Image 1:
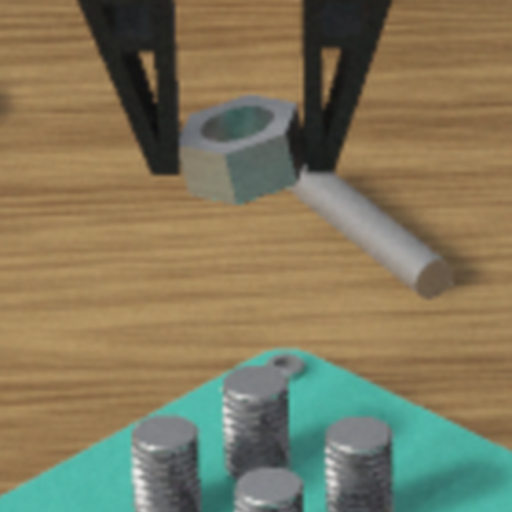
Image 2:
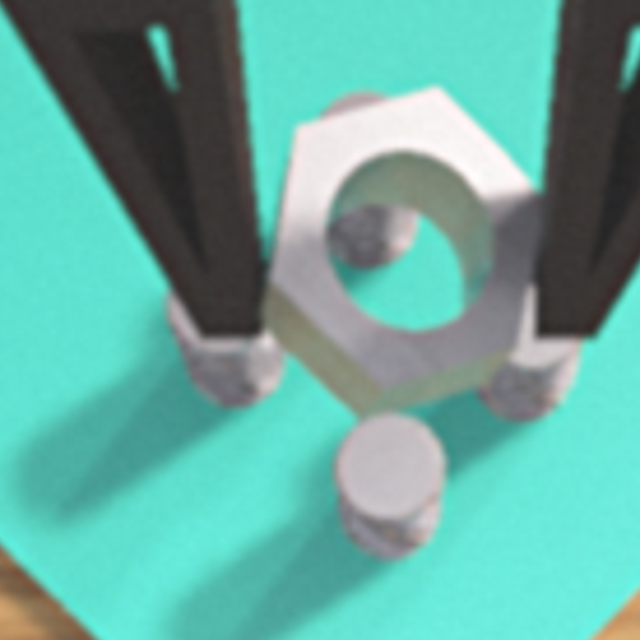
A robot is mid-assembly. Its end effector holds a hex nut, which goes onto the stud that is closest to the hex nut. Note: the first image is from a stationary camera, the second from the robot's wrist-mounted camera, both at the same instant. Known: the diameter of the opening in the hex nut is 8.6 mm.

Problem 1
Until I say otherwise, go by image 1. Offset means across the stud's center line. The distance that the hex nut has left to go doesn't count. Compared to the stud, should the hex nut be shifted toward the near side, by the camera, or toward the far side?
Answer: Toward the far side, 1 mm.
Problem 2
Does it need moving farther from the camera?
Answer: Yes.
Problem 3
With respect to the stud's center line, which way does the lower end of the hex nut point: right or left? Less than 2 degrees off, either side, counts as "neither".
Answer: right
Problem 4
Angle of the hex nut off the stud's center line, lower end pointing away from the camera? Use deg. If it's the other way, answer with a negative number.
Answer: -2.7
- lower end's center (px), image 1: (249,175)
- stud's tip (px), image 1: (255,381)
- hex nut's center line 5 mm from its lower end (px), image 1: (240,137)
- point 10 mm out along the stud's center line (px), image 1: (253,308)
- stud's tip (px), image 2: (389,466)
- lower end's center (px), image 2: (384,286)
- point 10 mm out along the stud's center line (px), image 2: (388,422)
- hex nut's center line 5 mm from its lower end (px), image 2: (403,252)
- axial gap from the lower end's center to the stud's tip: 0.029 m
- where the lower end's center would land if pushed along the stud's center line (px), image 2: (388,445)
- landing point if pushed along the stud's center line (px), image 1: (255,387)
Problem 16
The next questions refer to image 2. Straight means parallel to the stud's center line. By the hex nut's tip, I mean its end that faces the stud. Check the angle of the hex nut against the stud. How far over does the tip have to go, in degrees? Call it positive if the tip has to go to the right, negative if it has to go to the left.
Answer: +11.2°
